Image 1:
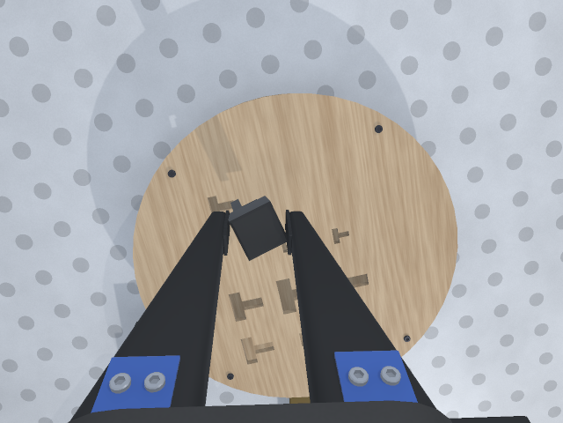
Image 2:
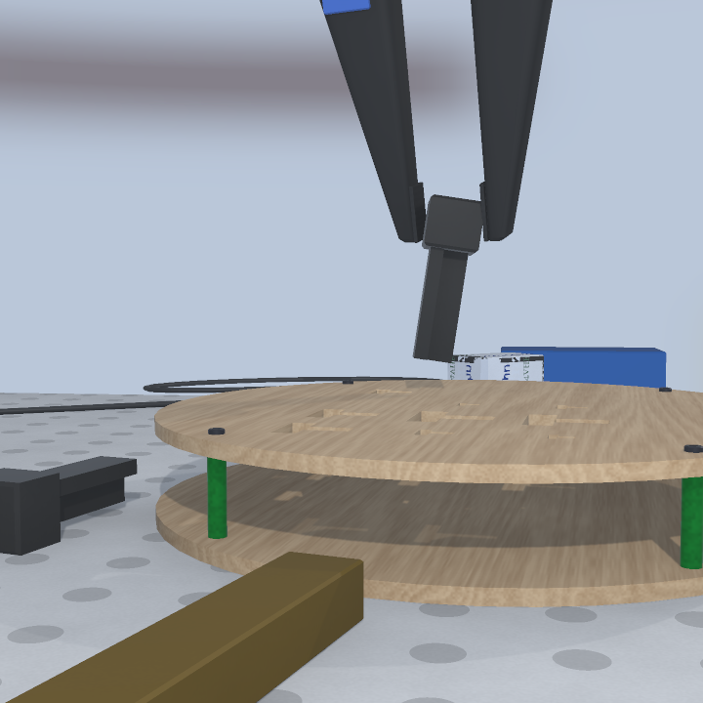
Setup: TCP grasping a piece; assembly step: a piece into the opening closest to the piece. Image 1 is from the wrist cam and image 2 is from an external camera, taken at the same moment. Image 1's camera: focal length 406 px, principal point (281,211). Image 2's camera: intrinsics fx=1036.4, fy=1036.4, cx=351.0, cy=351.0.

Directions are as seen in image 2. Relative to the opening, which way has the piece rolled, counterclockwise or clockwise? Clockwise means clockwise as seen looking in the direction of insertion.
Counterclockwise
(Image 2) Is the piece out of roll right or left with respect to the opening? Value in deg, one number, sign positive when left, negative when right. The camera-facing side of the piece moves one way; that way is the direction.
-13
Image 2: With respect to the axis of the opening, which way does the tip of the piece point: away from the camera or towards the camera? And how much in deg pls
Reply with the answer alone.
2 degrees towards
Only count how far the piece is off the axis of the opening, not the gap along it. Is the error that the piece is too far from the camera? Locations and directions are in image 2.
No
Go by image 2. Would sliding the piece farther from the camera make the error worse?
No
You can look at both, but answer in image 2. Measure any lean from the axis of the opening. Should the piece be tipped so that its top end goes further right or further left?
left
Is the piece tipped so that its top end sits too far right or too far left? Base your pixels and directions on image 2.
right
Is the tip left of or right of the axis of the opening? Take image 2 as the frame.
Right
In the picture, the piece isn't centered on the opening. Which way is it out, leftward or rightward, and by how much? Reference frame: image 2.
Rightward, 14 mm
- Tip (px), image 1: (247,208)
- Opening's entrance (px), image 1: (221,206)
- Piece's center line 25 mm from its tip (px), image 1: (251,217)
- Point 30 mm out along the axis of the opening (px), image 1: (216,222)
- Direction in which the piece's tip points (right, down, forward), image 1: [-0.17, -0.18, 0.97]
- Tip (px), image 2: (432,360)
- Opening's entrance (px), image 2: (391,391)
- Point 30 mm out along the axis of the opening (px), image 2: (391,307)
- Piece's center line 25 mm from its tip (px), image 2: (443,289)
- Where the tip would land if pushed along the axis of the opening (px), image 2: (432,393)
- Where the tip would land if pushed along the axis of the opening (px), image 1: (247,202)
